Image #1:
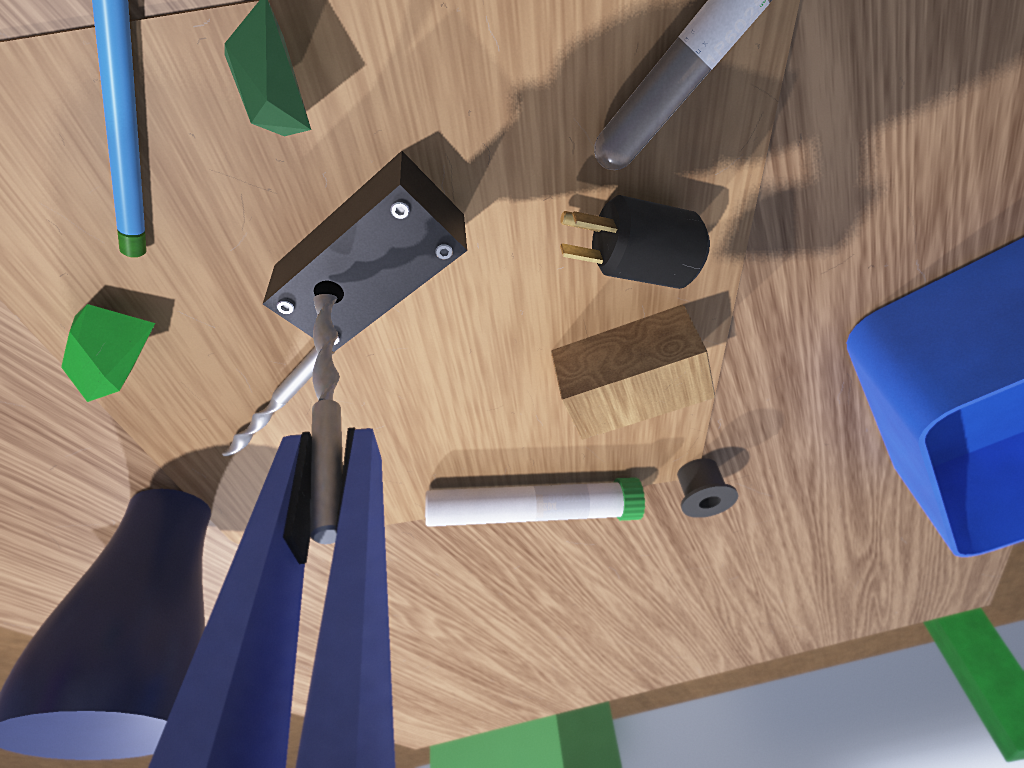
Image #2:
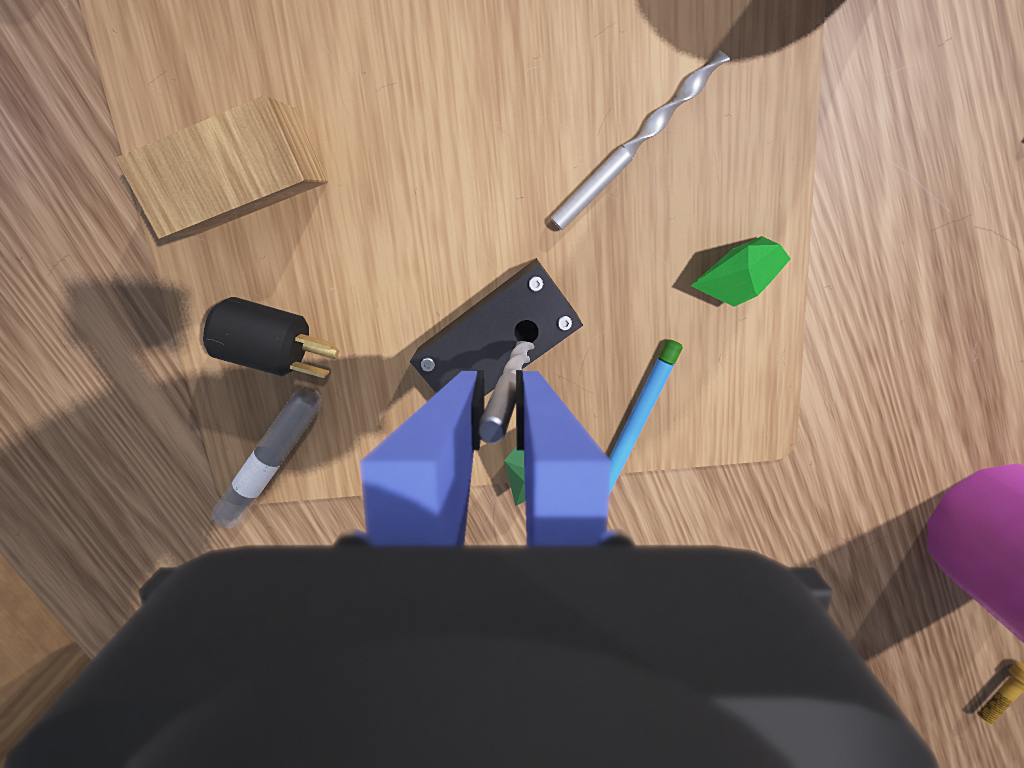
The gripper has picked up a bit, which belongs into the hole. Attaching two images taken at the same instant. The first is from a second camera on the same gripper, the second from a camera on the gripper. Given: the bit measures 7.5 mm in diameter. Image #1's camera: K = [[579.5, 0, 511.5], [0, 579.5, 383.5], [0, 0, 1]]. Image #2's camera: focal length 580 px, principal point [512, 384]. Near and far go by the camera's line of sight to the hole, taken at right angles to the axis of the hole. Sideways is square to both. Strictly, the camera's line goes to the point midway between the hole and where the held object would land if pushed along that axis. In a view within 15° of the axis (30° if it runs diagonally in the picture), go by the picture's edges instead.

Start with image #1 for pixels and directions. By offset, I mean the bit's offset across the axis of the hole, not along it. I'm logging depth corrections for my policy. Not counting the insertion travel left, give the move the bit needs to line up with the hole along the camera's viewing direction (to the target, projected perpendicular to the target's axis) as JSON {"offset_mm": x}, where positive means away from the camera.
{"offset_mm": 3.6}

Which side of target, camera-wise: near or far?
Near.

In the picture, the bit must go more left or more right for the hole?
More right

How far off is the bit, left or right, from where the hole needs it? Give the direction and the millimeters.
0.7 mm left

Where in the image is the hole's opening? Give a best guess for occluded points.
[328, 292]

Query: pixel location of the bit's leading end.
[325, 298]

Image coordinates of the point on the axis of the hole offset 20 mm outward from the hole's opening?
[321, 330]

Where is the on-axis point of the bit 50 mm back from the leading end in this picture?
[326, 408]

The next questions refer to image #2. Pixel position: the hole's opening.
[526, 332]

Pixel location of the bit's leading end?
[525, 345]

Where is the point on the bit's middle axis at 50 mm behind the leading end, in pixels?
[509, 383]

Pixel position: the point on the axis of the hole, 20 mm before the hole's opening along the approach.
[527, 343]

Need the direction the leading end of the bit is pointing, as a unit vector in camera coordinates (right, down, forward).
[0.12, -0.31, 0.94]

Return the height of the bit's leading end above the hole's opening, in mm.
8.0 mm

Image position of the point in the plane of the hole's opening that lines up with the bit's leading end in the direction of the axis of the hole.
[524, 340]

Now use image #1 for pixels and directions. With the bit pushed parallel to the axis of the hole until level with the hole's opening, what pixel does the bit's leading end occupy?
[328, 283]
